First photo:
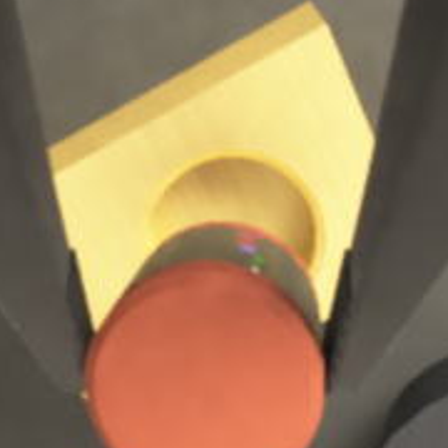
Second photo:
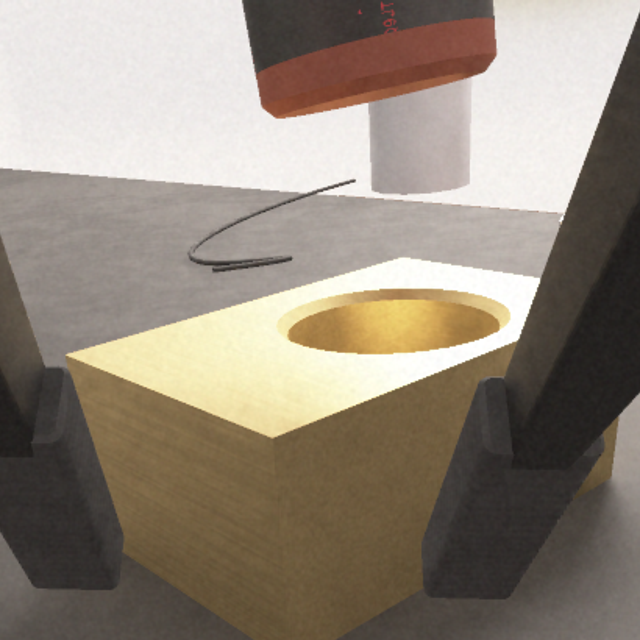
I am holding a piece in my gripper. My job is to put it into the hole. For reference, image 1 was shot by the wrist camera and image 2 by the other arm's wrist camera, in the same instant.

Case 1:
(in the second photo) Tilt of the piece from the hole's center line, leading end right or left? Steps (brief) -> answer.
Leading end at [378, 95]
10 mm back along its center line: [369, 28]
If it were straight, that would be at [377, 27]
The difference has a component of 7.8 px left
At about 6.14 px/mm, that's 7.8 / 6.14 = 1.3 mm
Its tail end leans asin(1.3 / 10) = 7° that way, so its leading end points right
Final answer: Right

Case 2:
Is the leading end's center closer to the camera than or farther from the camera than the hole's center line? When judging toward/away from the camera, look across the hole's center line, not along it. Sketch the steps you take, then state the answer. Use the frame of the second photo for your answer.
The second photo: leading end at [378, 95], hole at [391, 317]
The first photo: leading end at [223, 317], hole at [232, 246]
Let g be the gap along the axis, d the offset away from the second photo's camera, and s the offset to the right in the second photo
s ≈ -1.8 mm
In the second photo it looks 36.4 mm out along the axis: 0.96 g + 0.27 d = 36.4
In the first photo it looks 14.1 mm out along the axis: 0.33 g - 0.87 d + 0.36 s = 14.1
Solving: g = 38.6 mm, d = -2.3 mm
Final answer: Closer

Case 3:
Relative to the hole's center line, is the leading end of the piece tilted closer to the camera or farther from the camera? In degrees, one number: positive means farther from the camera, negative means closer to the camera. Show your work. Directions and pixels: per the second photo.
If it were straight, the piece would be seen about 87° from end-on
It's seen about 92° from end-on
Its tail end leans 92 - 87 = 5° farther from the camera, so its leading end points closer to the camera
Final answer: -5
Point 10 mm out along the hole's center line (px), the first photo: [232, 260]
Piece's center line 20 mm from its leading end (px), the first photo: [215, 346]
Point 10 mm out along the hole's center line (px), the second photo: [391, 264]
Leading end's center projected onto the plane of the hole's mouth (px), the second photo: [382, 321]
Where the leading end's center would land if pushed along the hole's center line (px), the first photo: [221, 253]

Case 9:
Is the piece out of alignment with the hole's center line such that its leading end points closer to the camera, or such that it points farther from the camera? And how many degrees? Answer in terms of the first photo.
8° farther

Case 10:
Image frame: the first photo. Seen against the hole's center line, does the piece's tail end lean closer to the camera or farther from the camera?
Closer
